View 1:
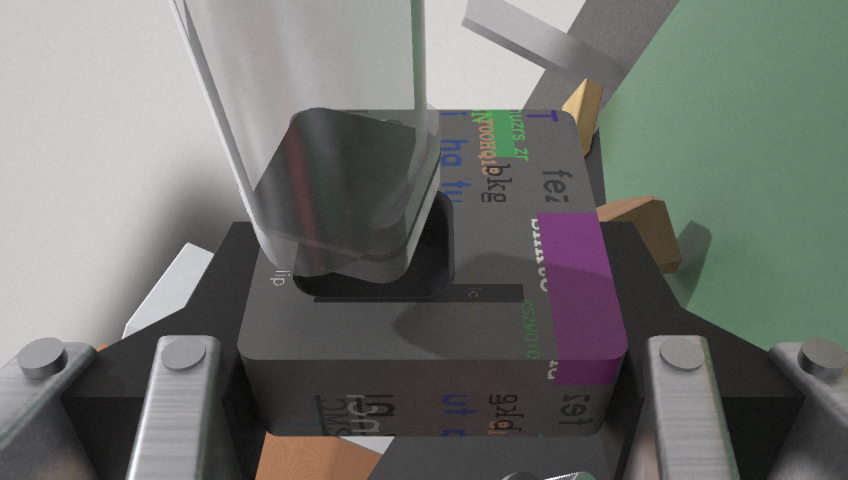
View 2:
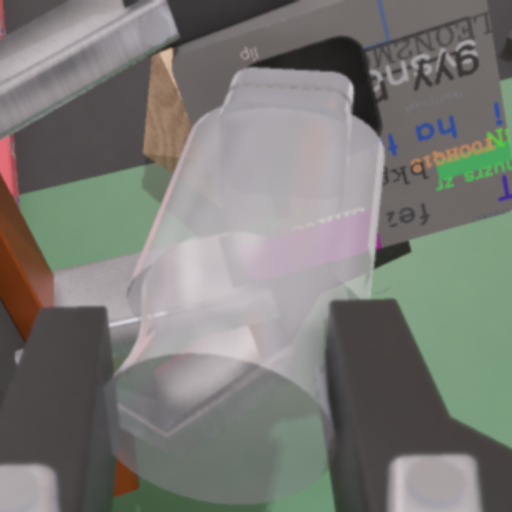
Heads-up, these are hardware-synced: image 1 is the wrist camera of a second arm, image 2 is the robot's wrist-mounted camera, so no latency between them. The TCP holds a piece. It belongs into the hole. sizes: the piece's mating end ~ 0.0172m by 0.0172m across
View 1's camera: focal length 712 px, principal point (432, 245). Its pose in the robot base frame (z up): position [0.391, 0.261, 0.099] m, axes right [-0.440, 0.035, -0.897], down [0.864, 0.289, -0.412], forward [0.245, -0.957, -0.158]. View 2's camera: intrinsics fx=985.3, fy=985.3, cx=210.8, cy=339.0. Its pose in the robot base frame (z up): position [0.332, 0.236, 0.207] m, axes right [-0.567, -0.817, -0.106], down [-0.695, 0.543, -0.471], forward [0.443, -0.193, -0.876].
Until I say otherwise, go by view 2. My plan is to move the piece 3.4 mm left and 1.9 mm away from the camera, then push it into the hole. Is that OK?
No. That move goes the wrong way. Swing the piece's tail end 11° right, pivoting on its tip. Roll it 17° counterclockwise, as seen from its tail end. Move the piece 3.4 mm right and 1.9 mm away from the camera. Then guide it straight in.

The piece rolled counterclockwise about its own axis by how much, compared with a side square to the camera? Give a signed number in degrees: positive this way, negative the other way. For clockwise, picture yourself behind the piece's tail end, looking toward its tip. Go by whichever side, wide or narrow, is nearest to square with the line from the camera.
11

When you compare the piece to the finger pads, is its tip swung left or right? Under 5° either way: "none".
Right

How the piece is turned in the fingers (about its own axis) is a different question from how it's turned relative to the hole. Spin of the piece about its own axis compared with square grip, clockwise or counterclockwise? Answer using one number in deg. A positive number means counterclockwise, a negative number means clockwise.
0
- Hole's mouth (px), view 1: (376, 238)
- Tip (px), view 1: (352, 210)
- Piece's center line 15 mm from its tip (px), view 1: (336, 119)
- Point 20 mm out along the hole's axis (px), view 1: (366, 102)
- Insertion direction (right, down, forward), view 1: [0.00, 0.70, 0.71]
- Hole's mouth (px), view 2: (311, 107)
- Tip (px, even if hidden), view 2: (291, 122)
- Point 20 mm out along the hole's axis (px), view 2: (325, 170)
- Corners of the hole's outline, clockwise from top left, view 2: (236, 71), (356, 33), (383, 141), (271, 174)
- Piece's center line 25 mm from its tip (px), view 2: (267, 218)
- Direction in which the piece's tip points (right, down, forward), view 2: [0.18, -0.65, 0.74]
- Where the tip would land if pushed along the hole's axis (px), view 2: (287, 100)
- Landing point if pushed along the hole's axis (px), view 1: (357, 256)
